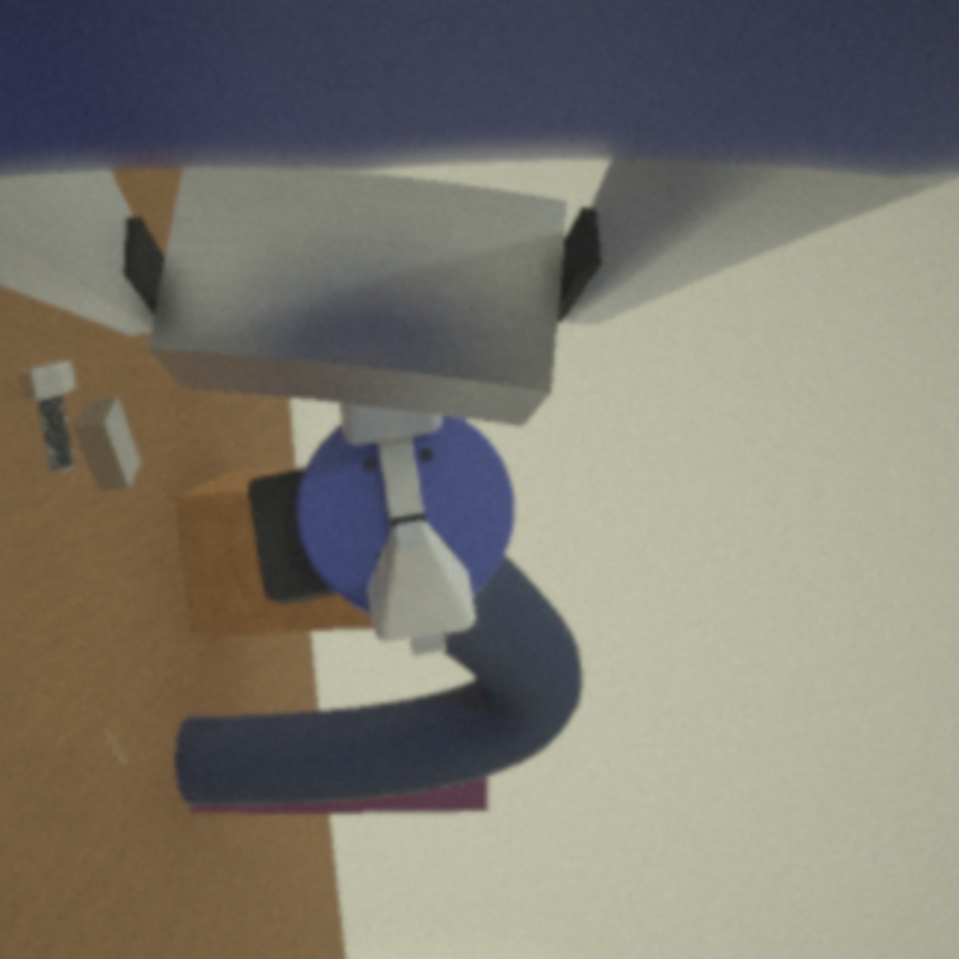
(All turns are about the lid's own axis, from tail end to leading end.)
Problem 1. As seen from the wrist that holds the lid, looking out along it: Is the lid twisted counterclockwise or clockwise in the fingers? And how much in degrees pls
Clockwise, 8 deg
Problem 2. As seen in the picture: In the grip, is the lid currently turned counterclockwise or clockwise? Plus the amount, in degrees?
Clockwise, 8 deg
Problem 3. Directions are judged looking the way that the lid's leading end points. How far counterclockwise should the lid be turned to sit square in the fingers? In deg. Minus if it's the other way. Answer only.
8
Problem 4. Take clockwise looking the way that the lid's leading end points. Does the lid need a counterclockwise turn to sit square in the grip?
Yes
